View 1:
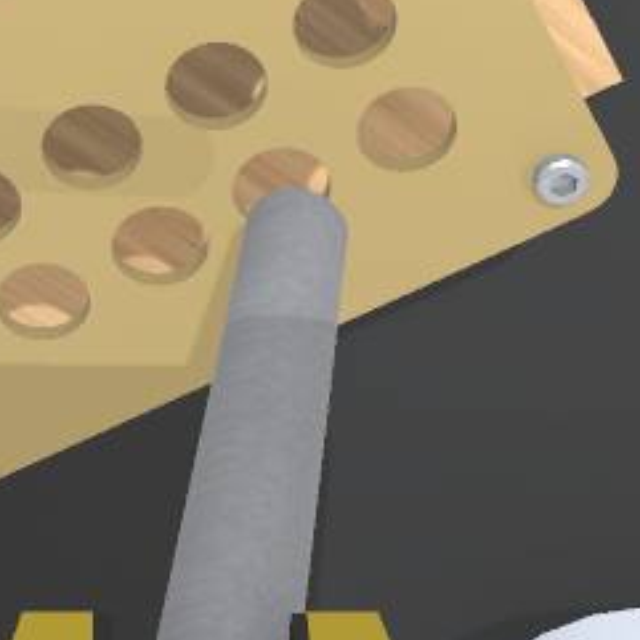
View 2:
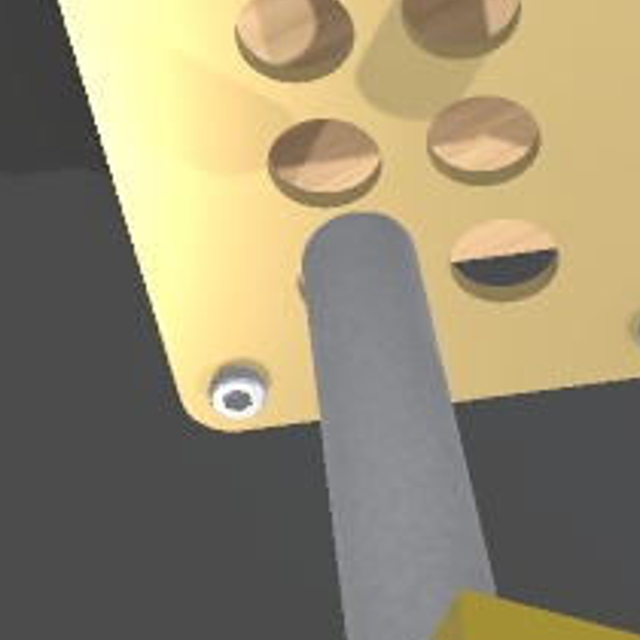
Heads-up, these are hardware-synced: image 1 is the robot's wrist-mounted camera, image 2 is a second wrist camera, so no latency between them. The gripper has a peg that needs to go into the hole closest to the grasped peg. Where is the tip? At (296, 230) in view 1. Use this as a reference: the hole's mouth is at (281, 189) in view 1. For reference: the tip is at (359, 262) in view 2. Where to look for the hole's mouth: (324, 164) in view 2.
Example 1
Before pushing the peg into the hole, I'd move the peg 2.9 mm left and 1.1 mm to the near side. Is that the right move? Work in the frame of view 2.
Not yet. Swing the peg's back end 5° left and 11° to the far side, pivoting on its tip. Then make that move, and guide it straight in.
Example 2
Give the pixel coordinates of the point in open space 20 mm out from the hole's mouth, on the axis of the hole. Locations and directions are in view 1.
(306, 322)
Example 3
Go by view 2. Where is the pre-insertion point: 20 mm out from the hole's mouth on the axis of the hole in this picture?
(321, 332)
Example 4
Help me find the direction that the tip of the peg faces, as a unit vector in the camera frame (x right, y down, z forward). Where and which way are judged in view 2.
[-0.12, -0.33, 0.93]
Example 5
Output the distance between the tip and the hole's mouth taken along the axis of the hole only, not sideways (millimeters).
11.0
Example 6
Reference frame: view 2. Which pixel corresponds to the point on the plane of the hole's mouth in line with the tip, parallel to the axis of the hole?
(359, 174)
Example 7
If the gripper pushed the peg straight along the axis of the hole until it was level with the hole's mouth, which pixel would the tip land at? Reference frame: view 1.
(283, 162)
